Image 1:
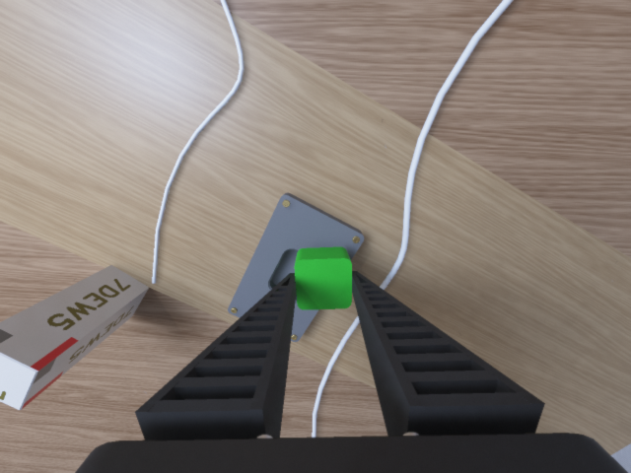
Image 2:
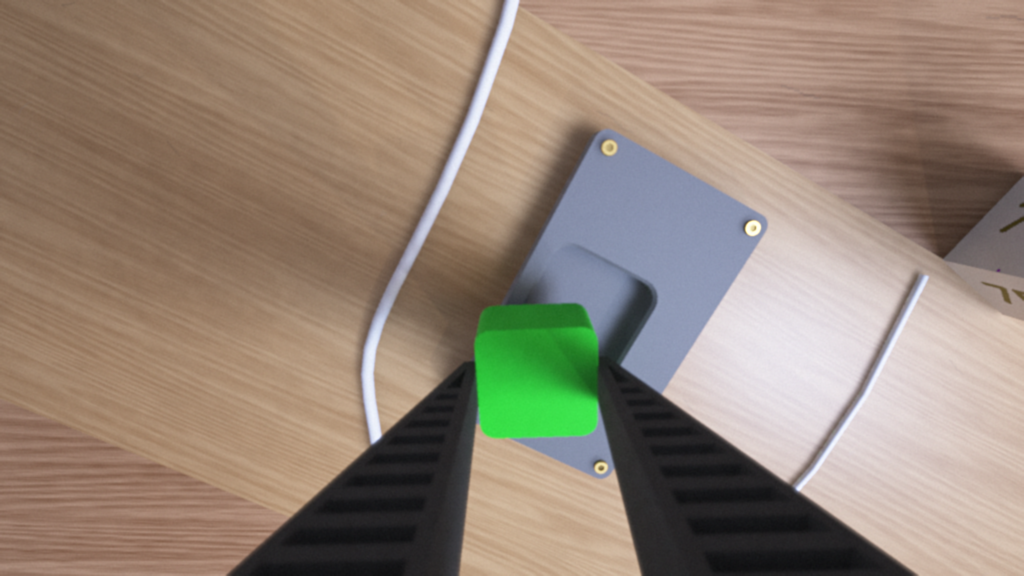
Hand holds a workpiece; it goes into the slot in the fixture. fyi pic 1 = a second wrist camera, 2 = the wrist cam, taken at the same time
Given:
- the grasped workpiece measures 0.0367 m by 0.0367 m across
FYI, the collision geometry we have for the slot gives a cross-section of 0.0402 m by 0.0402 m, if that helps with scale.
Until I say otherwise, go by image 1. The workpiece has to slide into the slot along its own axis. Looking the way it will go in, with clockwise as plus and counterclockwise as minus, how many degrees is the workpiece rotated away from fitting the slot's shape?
-30°
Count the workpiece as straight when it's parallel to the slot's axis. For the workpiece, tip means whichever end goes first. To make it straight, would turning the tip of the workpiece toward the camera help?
Yes
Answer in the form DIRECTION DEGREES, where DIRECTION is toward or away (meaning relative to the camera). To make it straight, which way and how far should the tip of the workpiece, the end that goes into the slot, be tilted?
toward 3
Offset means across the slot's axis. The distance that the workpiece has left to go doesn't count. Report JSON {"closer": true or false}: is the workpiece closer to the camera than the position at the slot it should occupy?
{"closer": true}
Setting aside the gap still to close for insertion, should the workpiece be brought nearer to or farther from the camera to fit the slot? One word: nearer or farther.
farther
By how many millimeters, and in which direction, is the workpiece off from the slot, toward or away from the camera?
13.4 mm toward the camera
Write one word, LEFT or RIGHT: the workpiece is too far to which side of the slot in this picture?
RIGHT
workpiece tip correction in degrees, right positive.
2
